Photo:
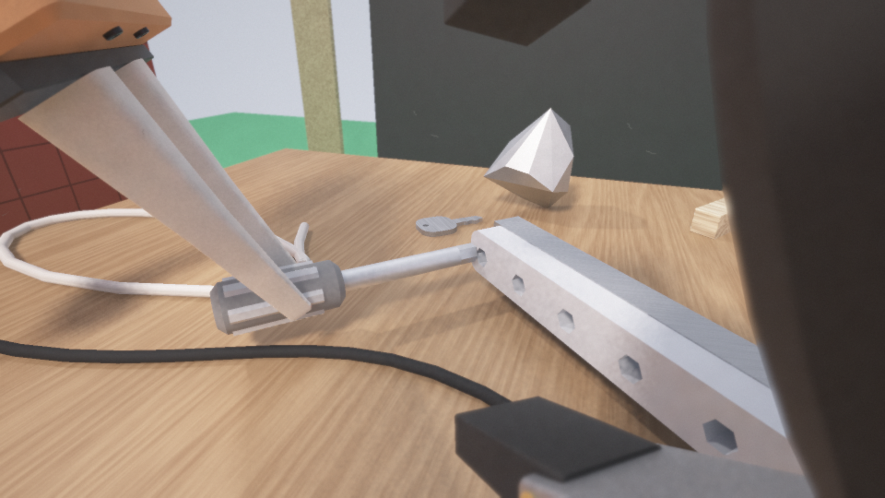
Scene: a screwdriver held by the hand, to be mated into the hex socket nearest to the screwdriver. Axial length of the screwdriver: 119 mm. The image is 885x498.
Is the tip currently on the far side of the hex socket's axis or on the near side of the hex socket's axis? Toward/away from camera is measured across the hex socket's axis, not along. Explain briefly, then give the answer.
Tip at (473, 251), hex socket at (481, 257)
Gap along the axis ≈ 0.2 mm
Pushed straight in, it lands at (474, 251)
Its miss has a component of 6.0 px to the far side
Scale that way ≈ 0.98 px/mm
Offset = 6.0 / 0.98 = 6.1 mm
Final answer: far side

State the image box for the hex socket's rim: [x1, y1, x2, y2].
[476, 248, 486, 266]

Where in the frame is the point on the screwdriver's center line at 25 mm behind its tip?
(429, 261)

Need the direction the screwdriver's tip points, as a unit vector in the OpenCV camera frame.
[0.89, -0.19, 0.42]

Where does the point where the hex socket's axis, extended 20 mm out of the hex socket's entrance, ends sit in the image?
(445, 265)

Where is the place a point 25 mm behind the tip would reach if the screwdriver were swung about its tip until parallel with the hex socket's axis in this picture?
(429, 261)
